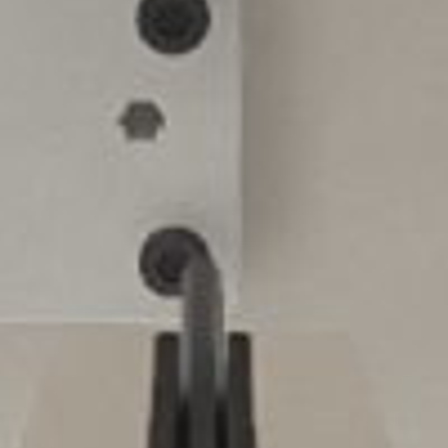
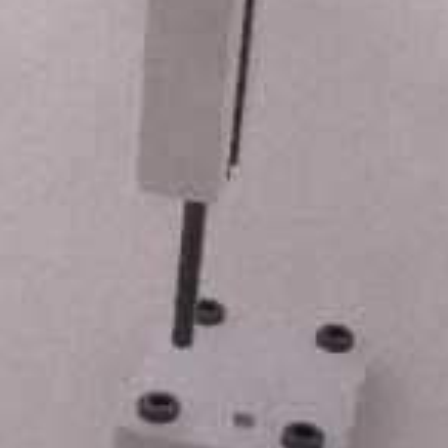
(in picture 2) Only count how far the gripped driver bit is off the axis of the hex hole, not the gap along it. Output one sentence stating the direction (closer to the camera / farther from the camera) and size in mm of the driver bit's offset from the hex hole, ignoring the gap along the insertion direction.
The driver bit is 3.1 mm closer to the camera.
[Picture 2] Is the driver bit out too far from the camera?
No
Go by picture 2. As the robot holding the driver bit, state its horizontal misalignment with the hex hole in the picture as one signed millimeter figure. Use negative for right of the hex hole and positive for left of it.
+9.4 mm
